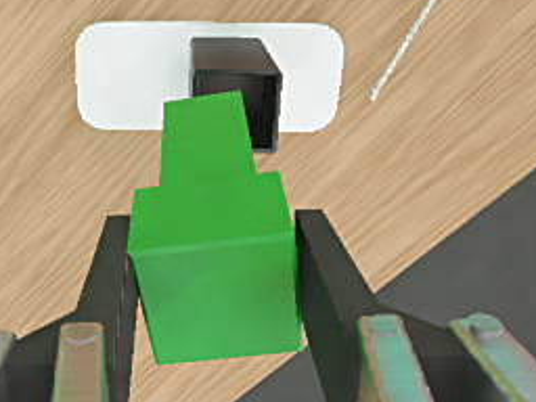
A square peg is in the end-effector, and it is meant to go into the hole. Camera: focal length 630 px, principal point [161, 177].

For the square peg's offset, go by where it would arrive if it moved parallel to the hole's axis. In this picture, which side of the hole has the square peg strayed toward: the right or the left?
It has strayed toward the left.

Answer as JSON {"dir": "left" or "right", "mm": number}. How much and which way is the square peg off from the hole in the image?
{"dir": "left", "mm": 10.4}

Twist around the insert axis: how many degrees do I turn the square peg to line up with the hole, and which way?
10.0°, clockwise

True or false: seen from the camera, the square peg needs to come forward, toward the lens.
False

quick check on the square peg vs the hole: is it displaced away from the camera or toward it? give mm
toward the camera, 4.6 mm

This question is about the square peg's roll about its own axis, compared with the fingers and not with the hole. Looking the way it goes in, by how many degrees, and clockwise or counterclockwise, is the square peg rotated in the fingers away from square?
It's rotated 7.1° counterclockwise away from square.

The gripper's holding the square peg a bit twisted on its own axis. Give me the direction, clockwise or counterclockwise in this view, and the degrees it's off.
Counterclockwise, 7.1°

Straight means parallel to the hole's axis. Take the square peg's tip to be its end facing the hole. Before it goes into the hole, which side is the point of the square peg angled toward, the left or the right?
It's angled toward the right.

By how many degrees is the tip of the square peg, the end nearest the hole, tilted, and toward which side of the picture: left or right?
2.5° to the right

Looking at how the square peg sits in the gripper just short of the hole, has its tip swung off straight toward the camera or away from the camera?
Its tip has swung 8.1° toward the camera.
